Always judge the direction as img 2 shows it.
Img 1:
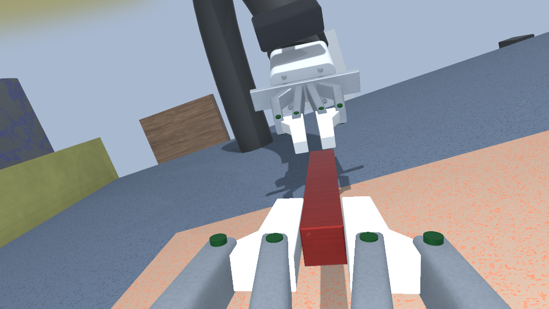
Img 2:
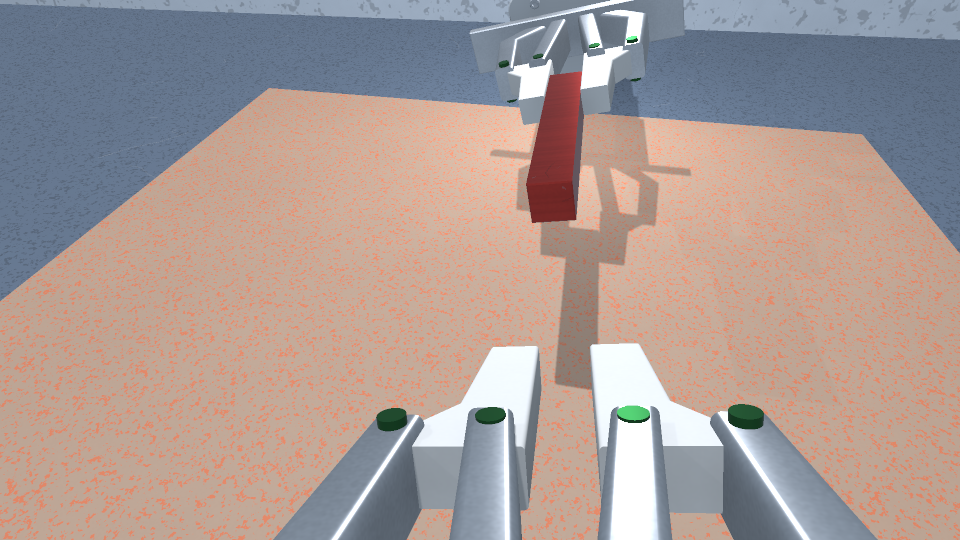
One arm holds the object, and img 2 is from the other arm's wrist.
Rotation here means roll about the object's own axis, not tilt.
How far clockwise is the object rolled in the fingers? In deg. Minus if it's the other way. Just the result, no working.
3
